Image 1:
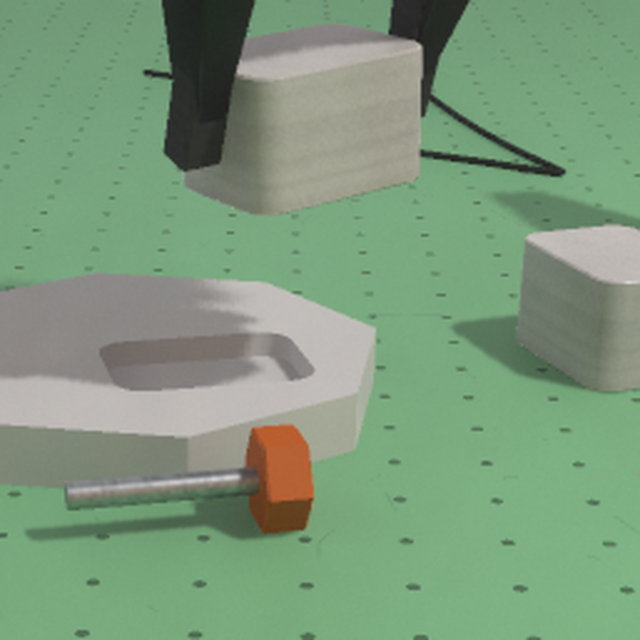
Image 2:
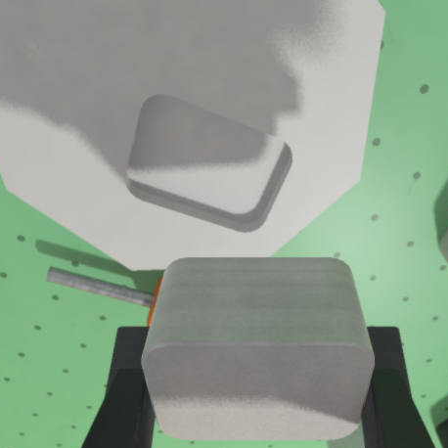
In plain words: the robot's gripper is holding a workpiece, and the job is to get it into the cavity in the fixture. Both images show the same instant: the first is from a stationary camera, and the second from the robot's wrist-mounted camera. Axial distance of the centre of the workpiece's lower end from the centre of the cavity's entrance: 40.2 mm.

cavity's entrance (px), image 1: (205, 360)
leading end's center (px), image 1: (302, 181)
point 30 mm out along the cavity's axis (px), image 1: (205, 221)
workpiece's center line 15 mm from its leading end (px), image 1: (301, 105)
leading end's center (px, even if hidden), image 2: (258, 308)
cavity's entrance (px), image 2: (208, 170)
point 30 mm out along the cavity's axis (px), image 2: (204, 225)
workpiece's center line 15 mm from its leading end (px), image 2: (258, 355)
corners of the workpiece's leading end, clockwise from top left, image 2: (163, 257), (353, 257), (337, 350), (179, 350)
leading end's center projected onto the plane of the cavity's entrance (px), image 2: (251, 222)
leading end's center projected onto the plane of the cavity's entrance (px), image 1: (297, 372)

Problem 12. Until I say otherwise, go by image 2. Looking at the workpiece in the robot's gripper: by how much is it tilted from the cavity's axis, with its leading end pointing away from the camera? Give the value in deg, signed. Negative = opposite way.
-1

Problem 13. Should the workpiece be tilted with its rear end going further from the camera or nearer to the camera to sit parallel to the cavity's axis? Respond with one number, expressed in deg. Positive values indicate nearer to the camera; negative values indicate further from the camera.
1

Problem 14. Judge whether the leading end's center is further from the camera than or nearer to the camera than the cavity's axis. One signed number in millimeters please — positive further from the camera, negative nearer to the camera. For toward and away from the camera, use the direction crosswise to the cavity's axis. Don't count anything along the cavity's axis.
16.6

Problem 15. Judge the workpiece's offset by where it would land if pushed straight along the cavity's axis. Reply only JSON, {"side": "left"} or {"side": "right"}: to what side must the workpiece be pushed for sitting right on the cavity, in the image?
{"side": "left"}

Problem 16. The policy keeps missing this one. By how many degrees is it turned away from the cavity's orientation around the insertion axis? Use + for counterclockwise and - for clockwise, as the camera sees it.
22°

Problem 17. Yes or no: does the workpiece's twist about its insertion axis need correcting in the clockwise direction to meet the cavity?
Yes

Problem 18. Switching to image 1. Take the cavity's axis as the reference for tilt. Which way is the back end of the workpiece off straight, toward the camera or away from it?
Toward the camera, by 2°.

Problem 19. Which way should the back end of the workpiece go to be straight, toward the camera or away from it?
Away from the camera, by 2°.
